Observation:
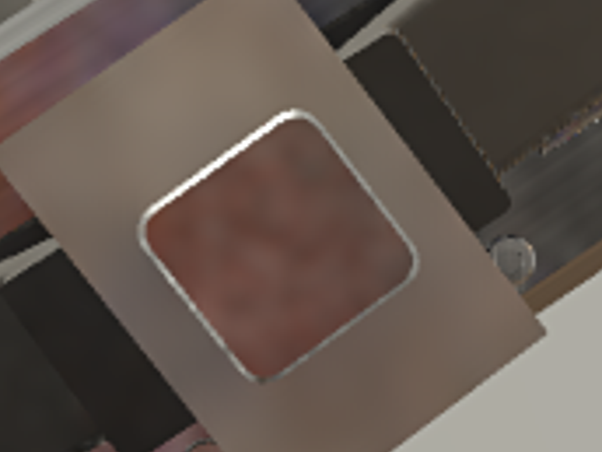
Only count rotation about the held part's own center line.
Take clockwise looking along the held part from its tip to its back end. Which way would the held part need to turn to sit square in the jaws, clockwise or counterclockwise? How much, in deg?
Clockwise, 2.3°
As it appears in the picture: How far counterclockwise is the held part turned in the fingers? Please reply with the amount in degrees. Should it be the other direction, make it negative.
2.3
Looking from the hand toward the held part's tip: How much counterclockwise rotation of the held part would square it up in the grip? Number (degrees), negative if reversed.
2.3
